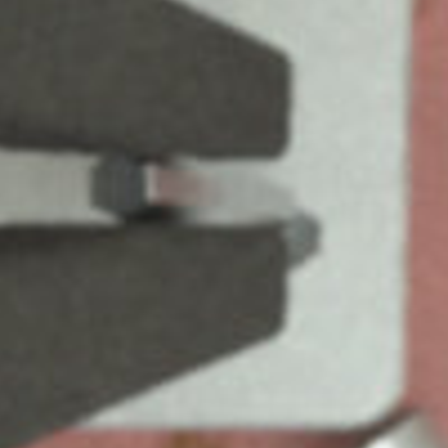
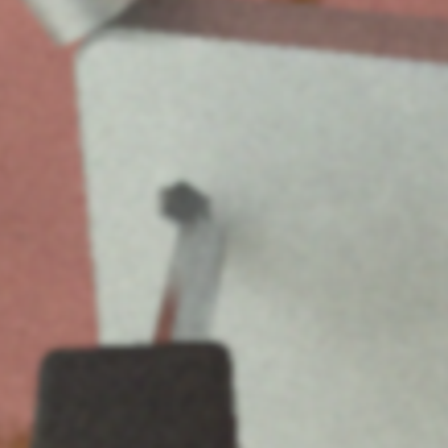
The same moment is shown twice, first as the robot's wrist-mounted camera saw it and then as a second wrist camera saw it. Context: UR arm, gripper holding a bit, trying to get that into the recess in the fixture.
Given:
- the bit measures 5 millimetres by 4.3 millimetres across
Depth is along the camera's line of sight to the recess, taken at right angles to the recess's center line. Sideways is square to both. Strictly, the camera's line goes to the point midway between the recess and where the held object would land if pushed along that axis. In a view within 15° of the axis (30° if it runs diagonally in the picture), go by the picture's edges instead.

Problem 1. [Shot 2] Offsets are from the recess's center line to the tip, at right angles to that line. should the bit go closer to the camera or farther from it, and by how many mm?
closer to the camera, 1.5 mm

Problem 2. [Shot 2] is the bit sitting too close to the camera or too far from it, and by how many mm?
too far from the camera, 1.5 mm

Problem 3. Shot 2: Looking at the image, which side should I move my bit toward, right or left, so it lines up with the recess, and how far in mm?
Left, 2.8 mm

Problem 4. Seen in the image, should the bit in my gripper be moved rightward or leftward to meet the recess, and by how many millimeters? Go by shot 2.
Leftward, 2.8 mm

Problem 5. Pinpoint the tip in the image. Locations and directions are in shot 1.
(272, 209)

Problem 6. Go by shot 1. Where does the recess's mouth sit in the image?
(292, 238)

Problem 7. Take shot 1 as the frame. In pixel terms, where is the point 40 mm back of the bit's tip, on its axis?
(130, 186)

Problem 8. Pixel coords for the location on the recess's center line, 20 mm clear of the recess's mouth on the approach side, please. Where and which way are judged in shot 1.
(279, 243)

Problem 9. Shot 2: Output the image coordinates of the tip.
(202, 237)

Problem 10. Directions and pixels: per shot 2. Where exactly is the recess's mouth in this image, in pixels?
(184, 207)

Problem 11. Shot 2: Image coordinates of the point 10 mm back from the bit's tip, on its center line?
(187, 308)

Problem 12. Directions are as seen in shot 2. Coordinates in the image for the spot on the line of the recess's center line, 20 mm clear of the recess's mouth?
(108, 342)

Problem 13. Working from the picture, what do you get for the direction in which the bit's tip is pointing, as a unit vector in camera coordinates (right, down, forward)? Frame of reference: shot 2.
[0.16, -0.44, 0.89]

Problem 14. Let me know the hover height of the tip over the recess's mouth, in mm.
0.5 mm

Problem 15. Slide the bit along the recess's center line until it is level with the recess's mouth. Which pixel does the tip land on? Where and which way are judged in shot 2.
(204, 234)

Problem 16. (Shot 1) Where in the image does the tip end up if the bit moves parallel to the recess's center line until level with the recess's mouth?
(272, 209)
